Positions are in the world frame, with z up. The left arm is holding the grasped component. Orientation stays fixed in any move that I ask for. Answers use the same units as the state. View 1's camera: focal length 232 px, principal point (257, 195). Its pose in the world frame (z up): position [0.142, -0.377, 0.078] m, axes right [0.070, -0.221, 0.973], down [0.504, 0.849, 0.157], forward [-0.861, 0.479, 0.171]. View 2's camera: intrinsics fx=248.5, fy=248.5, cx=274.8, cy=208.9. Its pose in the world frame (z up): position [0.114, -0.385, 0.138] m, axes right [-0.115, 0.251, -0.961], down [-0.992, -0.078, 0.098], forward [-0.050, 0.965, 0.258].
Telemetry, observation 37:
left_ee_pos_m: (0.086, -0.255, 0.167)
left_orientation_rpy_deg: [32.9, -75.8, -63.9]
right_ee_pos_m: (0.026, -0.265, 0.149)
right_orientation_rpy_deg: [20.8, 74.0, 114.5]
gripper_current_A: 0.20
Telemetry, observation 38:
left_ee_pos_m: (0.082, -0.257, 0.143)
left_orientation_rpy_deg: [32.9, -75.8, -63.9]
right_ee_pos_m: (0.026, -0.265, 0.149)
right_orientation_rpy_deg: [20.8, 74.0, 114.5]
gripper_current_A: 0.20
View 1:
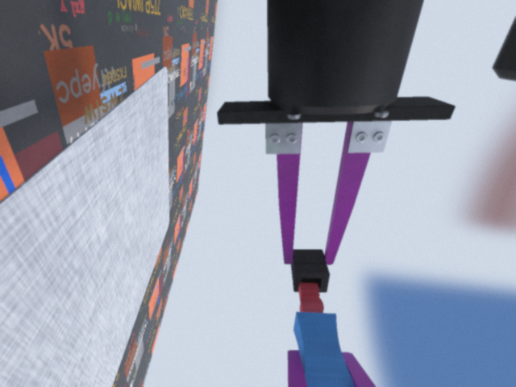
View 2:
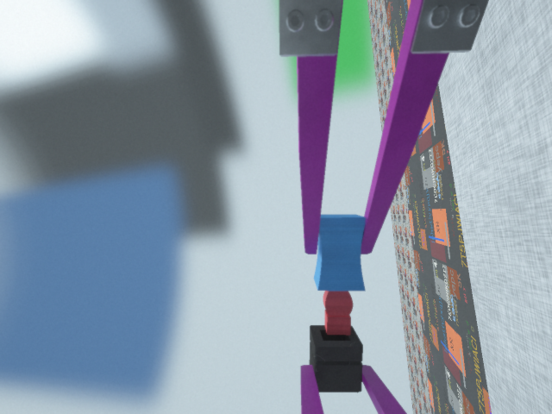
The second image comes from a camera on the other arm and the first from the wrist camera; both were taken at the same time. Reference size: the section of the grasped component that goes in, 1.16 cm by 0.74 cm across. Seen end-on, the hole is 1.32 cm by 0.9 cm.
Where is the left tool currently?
(0.082, -0.257, 0.143)
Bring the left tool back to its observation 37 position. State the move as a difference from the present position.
(0.004, 0.002, 0.024)
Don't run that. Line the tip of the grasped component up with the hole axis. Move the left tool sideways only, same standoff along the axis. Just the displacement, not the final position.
(0.000, -0.004, 0.001)
